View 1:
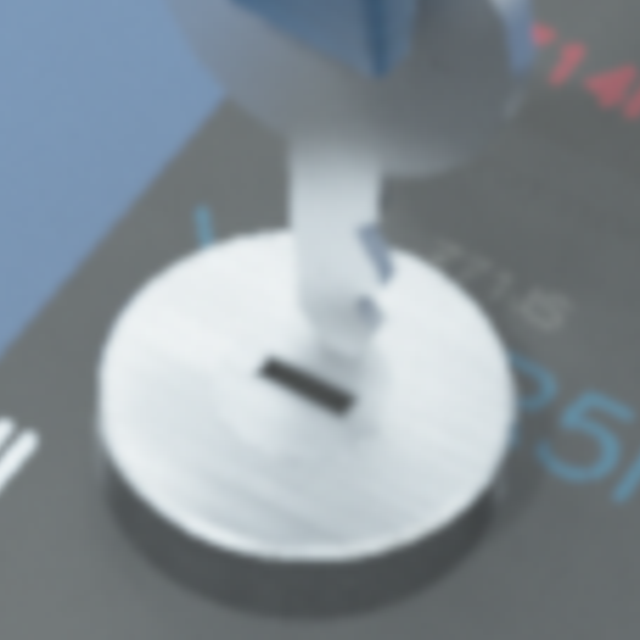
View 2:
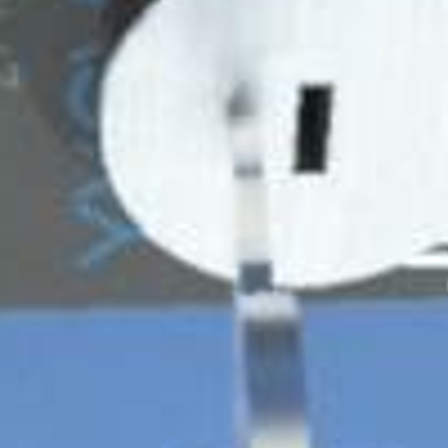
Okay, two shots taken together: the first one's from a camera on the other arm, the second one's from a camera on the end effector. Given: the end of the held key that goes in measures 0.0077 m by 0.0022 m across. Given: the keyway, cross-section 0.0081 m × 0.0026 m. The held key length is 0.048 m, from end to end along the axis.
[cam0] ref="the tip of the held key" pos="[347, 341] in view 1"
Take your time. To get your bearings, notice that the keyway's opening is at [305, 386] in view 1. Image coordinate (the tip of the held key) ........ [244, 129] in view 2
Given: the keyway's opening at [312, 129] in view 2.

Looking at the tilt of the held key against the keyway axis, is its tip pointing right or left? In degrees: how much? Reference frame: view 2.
right, 1°

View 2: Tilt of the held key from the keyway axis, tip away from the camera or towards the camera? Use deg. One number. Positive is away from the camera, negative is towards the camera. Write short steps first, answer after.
If it were straight, the held key would be seen about 38° from end-on
It's seen about 43° from end-on
Its back end leans 43 - 38 = 5° away from the camera, so its tip points towards the camera
=> -5

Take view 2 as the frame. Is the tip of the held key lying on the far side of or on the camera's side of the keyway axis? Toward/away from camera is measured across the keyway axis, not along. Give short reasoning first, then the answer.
View 2: tip at [244, 129], keyway at [312, 129]
View 1: tip at [347, 341], keyway at [305, 386]
Let g be the gap along the axis, d the offset away from view 2's camera, and s the offset to the right in view 2
s ≈ -4.8 mm
In view 2 it looks -0.8 mm out along the axis: 0.63 g + 0.78 d + 0.02 s = -0.8
In view 1 it looks 2.9 mm across the axis (right is positive): -0.94 d - 0.34 s = 2.9
Solving: g = 0.6 mm, d = -1.3 mm
=> camera's side

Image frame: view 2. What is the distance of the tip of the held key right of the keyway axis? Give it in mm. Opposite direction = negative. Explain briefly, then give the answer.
Tip at [244, 129], keyway at [312, 129]
Gap along the axis ≈ 0.7 mm
Pushed straight in, it lands at [243, 123]
Its miss has a component of 67.8 px left
Scale that way ≈ 14.03 px/mm
Offset = 67.8 / 14.03 = 4.8 mm
=> -4.8
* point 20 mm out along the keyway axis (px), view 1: [318, 210]
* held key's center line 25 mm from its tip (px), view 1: [343, 100]
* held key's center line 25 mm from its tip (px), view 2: [261, 404]
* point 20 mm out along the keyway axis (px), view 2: [338, 324]
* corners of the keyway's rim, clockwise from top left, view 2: [298, 83], [335, 82], [326, 173], [291, 174]
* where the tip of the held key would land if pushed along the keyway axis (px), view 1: [347, 347]

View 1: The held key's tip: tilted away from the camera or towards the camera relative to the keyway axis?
towards

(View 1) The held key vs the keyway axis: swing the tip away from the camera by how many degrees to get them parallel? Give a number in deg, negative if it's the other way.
3

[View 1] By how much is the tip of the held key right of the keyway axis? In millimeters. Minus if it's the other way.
2.9

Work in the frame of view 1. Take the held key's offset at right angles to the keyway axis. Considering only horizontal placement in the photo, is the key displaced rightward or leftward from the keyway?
It's displaced rightward.
